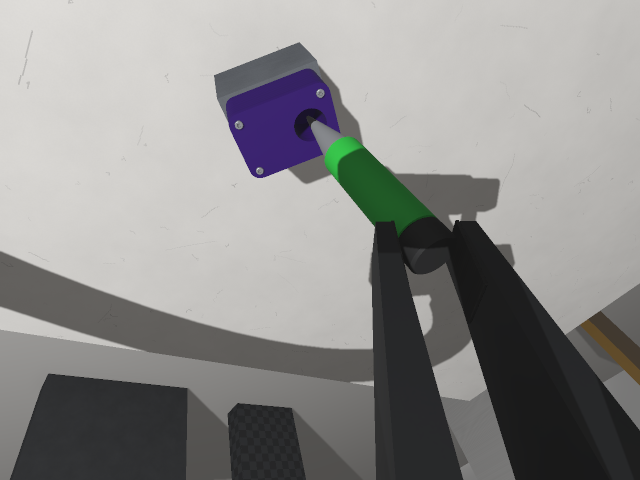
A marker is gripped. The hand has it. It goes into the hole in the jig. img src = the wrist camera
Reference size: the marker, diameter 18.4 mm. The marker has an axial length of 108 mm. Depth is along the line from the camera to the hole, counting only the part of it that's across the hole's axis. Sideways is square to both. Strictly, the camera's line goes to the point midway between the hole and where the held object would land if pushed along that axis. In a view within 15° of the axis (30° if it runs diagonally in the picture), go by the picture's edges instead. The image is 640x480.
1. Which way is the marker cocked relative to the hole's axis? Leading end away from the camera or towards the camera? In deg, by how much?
towards, 9°
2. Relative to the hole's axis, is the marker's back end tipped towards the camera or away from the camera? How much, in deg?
away, 9°
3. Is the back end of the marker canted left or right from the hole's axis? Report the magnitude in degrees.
right, 6°
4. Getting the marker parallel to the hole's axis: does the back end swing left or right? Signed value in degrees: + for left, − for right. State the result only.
6
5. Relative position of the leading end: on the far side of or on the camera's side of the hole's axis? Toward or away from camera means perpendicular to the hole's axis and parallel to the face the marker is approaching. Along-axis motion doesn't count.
camera's side
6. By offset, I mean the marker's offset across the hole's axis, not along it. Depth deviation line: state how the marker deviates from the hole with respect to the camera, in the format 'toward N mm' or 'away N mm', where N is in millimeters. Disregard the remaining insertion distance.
toward 9.5 mm
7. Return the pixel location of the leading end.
(307, 117)
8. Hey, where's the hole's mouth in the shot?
(310, 125)
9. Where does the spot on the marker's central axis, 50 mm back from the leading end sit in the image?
(353, 166)
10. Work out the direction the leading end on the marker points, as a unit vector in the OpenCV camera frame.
[-0.41, -0.66, 0.63]
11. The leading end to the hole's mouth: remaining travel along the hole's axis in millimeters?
10.4 mm
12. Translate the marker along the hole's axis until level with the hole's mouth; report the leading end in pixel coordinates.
(303, 110)
